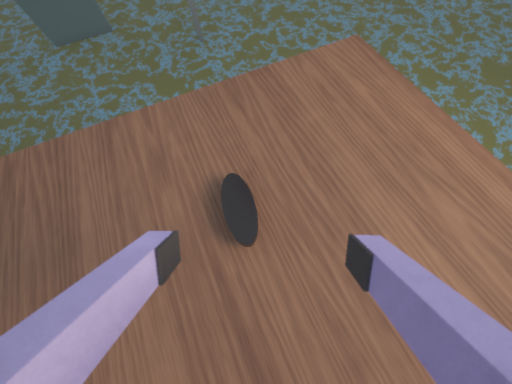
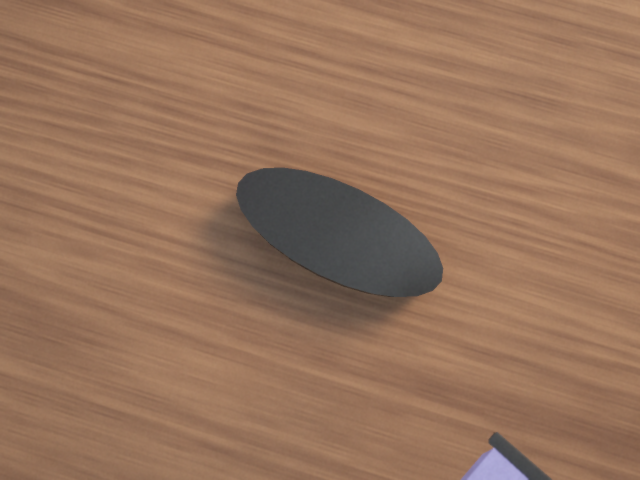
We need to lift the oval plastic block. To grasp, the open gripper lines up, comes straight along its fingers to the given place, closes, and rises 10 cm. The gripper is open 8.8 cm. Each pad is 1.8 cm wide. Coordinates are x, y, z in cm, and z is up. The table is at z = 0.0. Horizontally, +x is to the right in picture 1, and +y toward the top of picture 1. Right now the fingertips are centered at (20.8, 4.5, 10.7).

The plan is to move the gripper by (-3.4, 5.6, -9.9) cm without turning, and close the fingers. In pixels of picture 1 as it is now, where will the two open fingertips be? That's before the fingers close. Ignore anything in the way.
(191, 206) and (270, 207)

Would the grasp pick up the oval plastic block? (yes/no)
yes

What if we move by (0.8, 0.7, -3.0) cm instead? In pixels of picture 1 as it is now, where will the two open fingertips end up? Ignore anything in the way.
(209, 241) and (338, 244)

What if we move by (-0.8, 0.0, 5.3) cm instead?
(82, 221) and (394, 226)

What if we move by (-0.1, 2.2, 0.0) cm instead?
(184, 206) and (338, 209)

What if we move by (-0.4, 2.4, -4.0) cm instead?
(199, 220) and (313, 222)

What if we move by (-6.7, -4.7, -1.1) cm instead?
(43, 344) and (216, 352)

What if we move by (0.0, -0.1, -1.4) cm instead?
(188, 250) and (337, 253)
